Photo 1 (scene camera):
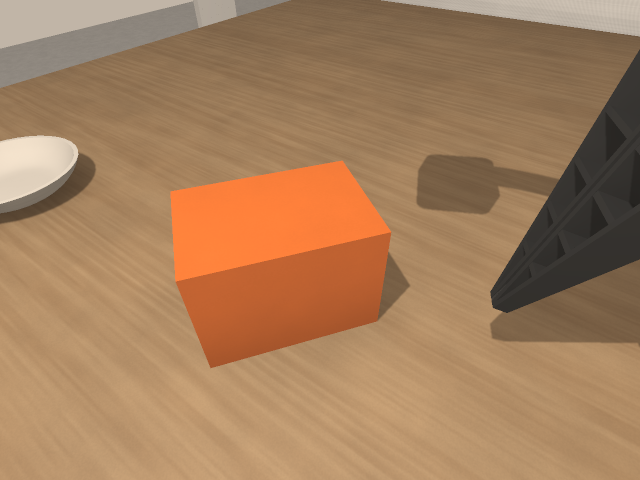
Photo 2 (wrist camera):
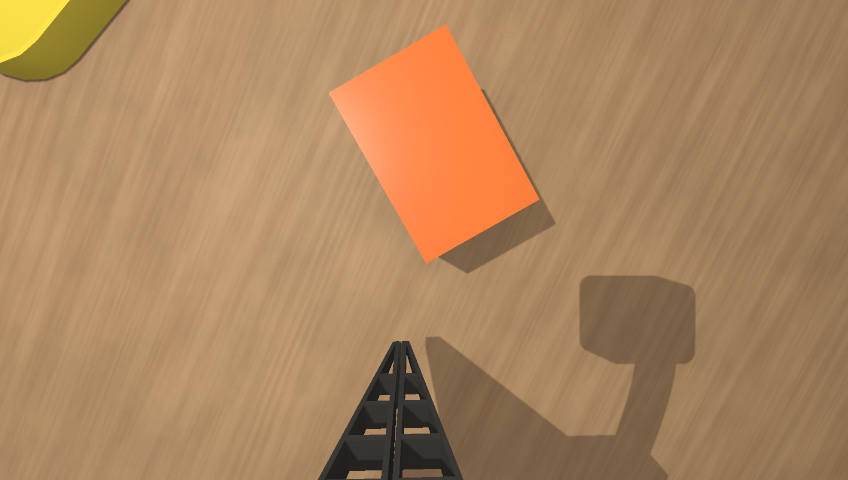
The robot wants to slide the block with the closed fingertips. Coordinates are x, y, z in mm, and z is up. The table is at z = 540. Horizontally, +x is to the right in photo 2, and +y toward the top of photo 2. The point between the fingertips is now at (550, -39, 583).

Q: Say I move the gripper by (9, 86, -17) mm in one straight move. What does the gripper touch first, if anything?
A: The block

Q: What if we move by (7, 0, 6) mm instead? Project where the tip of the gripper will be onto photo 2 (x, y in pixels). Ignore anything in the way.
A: (415, 351)

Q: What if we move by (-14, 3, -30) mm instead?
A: (380, 321)
